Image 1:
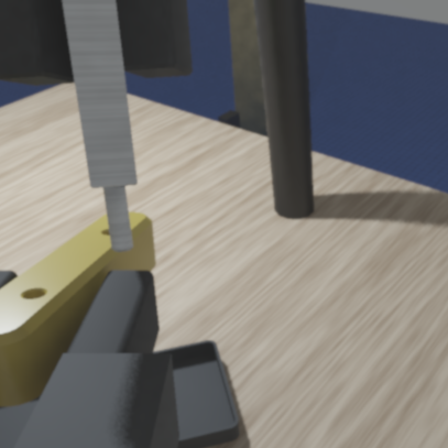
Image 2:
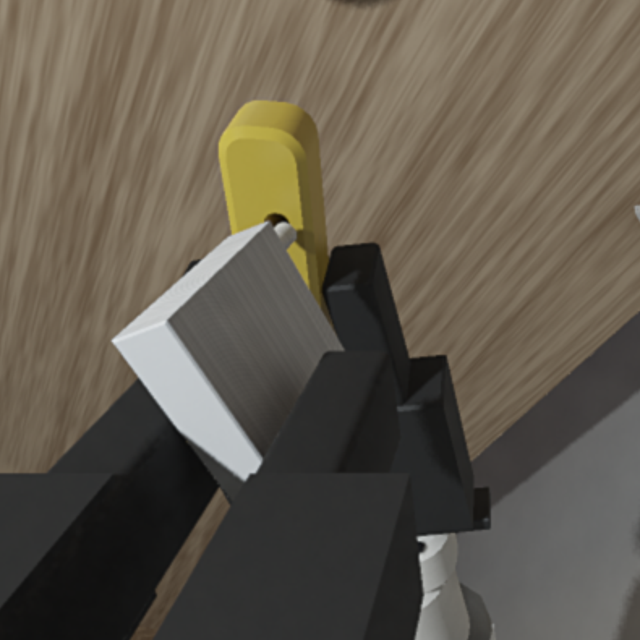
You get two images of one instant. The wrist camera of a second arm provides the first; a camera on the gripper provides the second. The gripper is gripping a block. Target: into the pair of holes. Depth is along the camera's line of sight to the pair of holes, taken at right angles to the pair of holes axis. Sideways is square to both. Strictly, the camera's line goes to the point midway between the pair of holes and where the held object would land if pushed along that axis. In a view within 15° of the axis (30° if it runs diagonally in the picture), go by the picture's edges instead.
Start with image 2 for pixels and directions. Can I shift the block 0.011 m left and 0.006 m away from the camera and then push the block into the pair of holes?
No. Swing the block's rear end 8 degrees right and 7 degrees away from the camera, pivoting on its leading end. Roll it 27 degrees clockwise, as seen from its rear end. Then make that move, and slide it straight in.
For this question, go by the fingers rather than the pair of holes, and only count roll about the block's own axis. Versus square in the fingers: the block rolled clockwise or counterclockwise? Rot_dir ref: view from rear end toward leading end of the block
counterclockwise
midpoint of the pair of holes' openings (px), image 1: (77, 258)
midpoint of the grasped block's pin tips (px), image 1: (119, 234)
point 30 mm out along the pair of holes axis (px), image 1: (59, 150)
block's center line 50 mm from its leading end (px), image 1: (91, 33)
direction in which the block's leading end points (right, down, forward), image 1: [0.05, 0.94, 0.33]
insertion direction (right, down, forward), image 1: [-0.01, 0.87, 0.49]
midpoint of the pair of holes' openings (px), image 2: (288, 305)
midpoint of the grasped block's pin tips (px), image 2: (333, 315)
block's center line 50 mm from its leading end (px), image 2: (269, 422)
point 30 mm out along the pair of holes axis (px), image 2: (262, 377)
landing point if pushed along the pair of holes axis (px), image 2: (338, 299)
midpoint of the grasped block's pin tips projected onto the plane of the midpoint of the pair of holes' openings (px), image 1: (122, 258)
